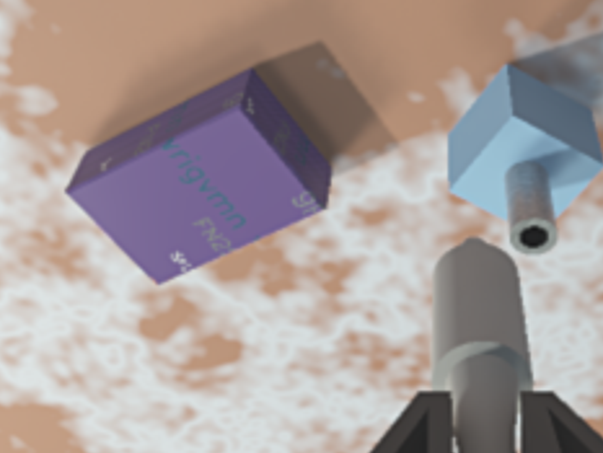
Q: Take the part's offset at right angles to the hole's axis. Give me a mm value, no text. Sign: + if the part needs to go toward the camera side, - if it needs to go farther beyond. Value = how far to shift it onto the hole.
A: -3.6
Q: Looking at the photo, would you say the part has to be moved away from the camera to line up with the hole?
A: Yes
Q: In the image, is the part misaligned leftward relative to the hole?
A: Yes
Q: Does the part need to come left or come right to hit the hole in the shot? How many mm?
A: Right, 10.3 mm
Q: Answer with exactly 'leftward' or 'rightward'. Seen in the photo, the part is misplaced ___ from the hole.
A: leftward
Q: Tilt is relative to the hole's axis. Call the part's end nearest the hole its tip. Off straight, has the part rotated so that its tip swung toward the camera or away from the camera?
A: Away from the camera
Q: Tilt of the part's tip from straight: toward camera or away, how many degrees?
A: Away, 10°
